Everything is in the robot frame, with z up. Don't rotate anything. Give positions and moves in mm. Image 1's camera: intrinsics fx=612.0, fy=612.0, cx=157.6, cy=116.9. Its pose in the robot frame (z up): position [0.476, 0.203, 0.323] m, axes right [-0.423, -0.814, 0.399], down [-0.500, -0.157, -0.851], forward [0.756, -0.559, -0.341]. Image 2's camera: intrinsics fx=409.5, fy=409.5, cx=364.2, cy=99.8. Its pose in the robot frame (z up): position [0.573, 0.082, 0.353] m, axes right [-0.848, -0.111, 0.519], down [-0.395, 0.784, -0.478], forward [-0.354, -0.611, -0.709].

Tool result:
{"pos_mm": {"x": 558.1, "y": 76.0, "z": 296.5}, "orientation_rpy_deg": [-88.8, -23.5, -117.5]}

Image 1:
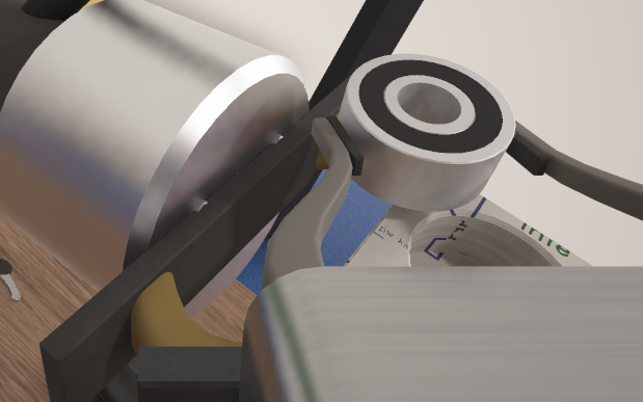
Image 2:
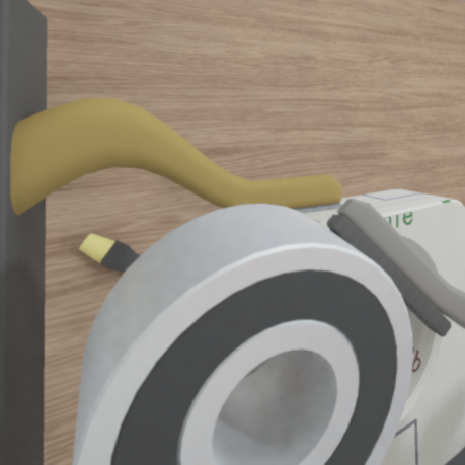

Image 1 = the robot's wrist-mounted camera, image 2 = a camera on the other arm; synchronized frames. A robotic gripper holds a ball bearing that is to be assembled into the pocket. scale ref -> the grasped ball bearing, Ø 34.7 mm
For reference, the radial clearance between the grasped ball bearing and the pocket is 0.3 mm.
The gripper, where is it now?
{"x": 558.1, "y": 76.0, "z": 296.5}
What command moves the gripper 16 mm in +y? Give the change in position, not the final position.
{"x": 0.0, "y": 16.0, "z": 0.0}
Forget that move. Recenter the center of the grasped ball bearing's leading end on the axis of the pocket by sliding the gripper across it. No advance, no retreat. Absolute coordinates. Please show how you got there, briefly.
Now at {"x": 558.1, "y": 76.0, "z": 296.5}
Move by {"x": -31.3, "y": -3.0, "z": -6.8}
x: 558.1 - 31.3 = 526.8
y: 76.0 - 3.0 = 73.0
z: 296.5 - 6.8 = 289.7
So: {"x": 526.8, "y": 73.0, "z": 289.7}
